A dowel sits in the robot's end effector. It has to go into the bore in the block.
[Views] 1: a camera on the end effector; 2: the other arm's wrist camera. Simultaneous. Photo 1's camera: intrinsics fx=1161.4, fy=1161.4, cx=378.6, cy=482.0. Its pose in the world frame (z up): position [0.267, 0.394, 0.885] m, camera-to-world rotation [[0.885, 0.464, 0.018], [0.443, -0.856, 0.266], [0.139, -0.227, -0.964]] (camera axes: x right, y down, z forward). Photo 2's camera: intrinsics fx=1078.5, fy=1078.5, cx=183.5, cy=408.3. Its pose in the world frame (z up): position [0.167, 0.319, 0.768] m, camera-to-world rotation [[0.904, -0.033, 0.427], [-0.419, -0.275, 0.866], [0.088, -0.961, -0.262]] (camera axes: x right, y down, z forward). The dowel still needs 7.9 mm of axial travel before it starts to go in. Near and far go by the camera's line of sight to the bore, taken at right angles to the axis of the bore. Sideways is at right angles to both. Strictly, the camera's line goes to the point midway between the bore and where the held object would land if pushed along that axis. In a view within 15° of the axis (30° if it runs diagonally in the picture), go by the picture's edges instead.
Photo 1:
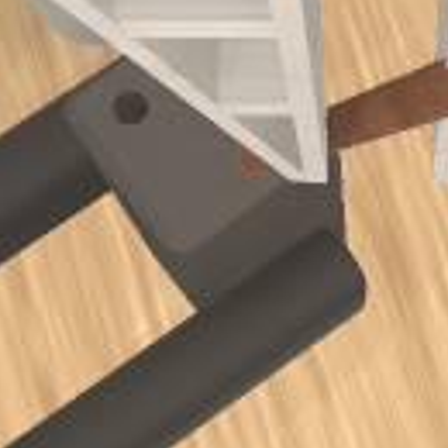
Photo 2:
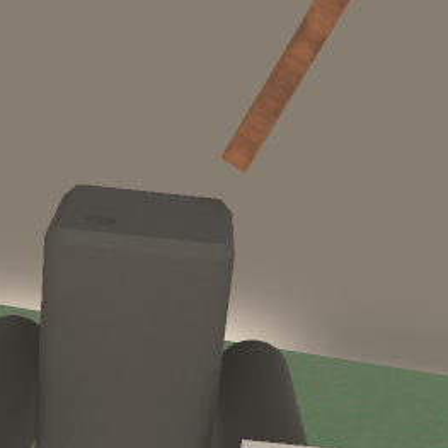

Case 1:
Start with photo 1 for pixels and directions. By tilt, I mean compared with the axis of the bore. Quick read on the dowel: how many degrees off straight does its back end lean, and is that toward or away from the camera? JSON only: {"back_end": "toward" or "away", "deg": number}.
{"back_end": "toward", "deg": 23}

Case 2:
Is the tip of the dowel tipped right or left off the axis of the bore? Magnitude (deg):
left, 14 degrees

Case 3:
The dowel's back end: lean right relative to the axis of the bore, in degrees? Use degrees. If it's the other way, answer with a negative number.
14

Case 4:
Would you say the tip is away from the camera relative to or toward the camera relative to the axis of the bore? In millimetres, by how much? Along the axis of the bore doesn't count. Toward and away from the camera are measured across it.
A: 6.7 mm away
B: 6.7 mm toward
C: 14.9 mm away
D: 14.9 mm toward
D

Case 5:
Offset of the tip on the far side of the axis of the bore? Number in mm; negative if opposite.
-14.9
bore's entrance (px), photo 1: (130, 107)
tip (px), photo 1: (252, 158)
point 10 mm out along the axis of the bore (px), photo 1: (112, 70)
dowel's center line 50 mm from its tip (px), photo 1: (425, 95)
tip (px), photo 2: (233, 164)
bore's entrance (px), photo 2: (100, 220)
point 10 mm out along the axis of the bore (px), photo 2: (105, 147)
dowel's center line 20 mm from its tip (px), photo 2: (311, 35)
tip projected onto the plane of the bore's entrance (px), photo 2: (226, 219)
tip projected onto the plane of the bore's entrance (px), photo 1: (258, 183)

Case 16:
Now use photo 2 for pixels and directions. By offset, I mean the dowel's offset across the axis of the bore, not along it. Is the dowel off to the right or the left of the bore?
It's off to the right.

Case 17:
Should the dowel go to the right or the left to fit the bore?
It should go to the left.
